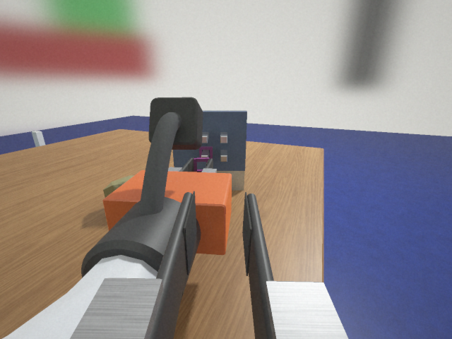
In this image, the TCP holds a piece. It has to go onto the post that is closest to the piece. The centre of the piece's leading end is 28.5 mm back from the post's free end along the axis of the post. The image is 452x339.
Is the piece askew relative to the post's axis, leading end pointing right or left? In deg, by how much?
Hard to tell from this view: somewhere between 35 degrees left and 17 degrees right. A closer look or another angle would help.
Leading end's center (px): (201, 165)
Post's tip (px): (204, 158)
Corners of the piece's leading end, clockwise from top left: (193, 158), (209, 157), (209, 171), (194, 172)
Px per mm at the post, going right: 0.7
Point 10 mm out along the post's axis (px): (204, 161)
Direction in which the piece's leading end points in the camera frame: [-0.13, -0.36, 0.92]
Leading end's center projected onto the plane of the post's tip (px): (203, 158)
